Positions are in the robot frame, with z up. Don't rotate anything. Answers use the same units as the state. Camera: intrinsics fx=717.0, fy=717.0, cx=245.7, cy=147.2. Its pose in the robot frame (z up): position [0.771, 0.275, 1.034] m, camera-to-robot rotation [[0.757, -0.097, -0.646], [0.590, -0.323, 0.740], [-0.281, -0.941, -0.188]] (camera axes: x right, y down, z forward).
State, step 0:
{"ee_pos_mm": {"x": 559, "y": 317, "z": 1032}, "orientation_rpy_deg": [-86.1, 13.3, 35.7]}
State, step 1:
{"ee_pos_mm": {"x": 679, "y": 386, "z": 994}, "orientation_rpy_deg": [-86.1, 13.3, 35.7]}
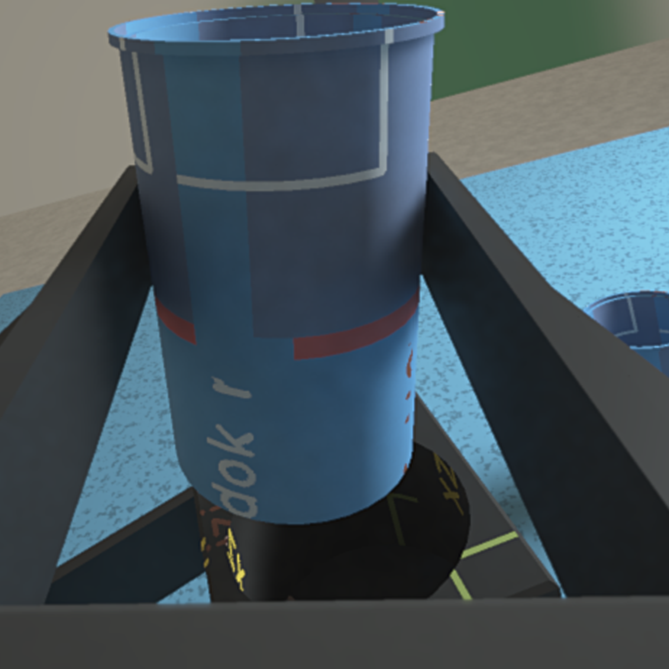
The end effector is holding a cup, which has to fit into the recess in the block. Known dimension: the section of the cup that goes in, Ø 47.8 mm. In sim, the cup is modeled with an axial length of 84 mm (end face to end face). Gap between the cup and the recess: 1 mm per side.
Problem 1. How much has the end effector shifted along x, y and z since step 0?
{"x": 120, "y": 69, "z": -38}
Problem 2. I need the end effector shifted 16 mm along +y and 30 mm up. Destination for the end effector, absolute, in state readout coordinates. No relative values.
{"x": 679, "y": 402, "z": 1024}
